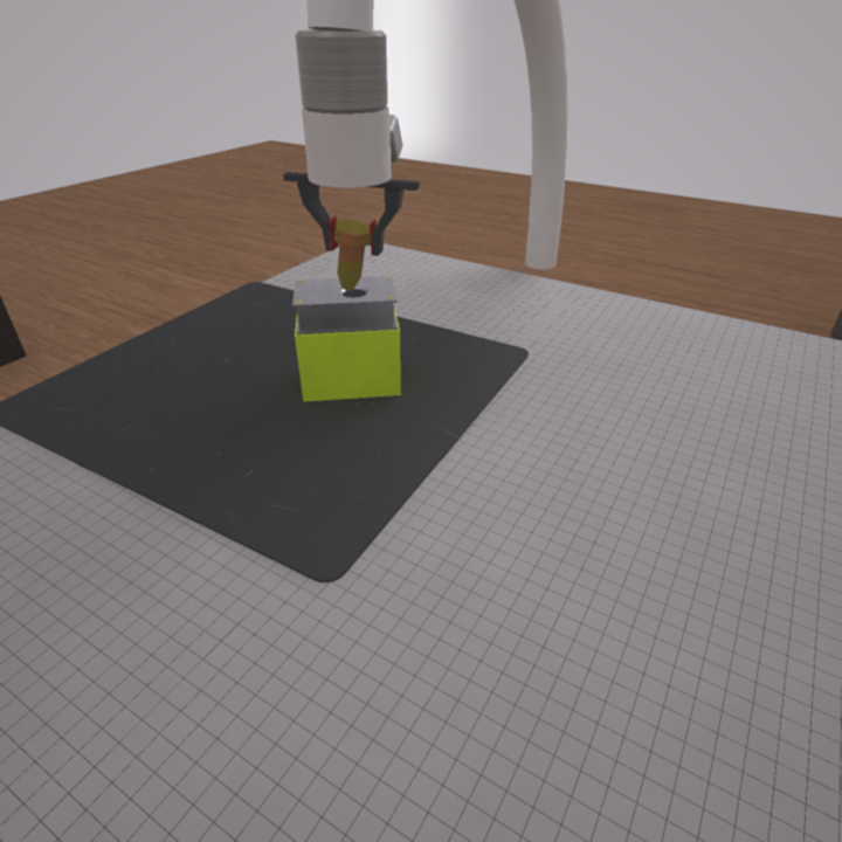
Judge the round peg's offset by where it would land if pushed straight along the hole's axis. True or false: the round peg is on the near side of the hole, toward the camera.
True

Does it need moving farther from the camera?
Yes.

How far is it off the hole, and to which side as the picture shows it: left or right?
6 mm to the left

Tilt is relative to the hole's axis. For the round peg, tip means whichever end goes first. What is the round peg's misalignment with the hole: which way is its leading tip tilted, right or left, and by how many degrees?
Left, 10 degrees

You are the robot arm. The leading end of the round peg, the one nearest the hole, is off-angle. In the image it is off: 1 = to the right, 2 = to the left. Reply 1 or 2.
2

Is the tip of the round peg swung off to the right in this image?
No.
